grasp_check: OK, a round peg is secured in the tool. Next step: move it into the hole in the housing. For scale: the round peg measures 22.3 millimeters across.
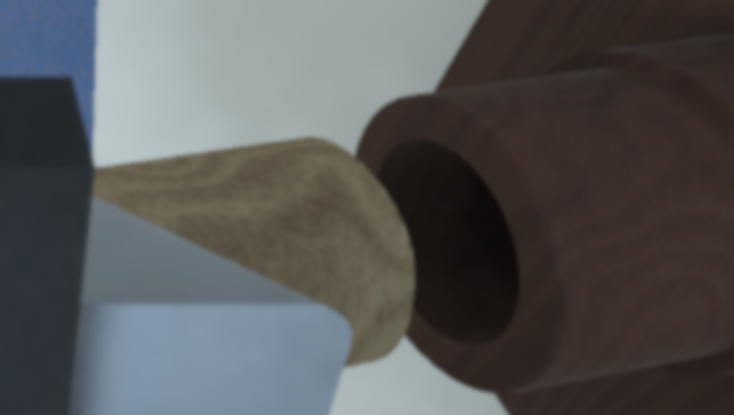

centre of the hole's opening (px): [439, 239]
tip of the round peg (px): [345, 244]
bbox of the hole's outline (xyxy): [374, 138, 519, 344]
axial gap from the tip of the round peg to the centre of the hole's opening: 16.1 mm
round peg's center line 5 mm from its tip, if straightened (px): [300, 251]
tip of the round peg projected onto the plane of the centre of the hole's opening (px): [487, 221]

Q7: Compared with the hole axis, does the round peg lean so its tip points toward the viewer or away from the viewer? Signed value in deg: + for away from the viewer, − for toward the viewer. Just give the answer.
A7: 5.4

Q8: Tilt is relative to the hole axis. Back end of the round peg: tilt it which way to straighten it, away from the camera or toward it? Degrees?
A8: Away from the camera, 5.4°

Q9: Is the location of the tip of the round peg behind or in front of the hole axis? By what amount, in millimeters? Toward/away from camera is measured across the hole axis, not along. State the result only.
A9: 8.4 mm in front

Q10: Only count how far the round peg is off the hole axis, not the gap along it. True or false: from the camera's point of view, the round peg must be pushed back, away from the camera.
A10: True
